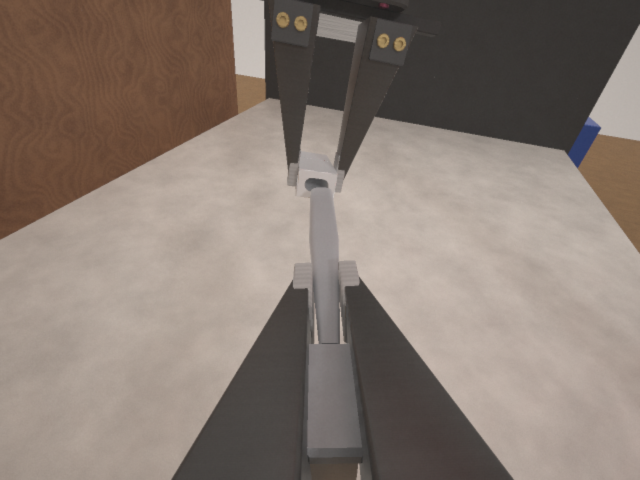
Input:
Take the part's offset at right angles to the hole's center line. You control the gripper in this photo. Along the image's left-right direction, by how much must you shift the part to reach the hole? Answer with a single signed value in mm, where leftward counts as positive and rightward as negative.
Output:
+2 mm
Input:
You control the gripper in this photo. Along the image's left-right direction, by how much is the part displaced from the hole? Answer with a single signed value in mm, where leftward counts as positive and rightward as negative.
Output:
-2 mm
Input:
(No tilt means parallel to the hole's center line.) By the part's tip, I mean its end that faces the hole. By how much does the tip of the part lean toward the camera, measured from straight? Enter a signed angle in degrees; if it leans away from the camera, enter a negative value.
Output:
3°
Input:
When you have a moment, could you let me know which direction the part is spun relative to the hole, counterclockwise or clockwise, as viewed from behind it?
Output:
Counterclockwise
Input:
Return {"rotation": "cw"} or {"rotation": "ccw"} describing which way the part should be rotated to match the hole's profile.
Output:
{"rotation": "cw"}
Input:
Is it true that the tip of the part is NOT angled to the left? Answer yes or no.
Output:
yes
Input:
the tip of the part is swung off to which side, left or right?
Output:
right
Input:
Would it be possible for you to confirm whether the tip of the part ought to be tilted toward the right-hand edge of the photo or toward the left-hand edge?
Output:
It ought to be tilted toward the left-hand edge.
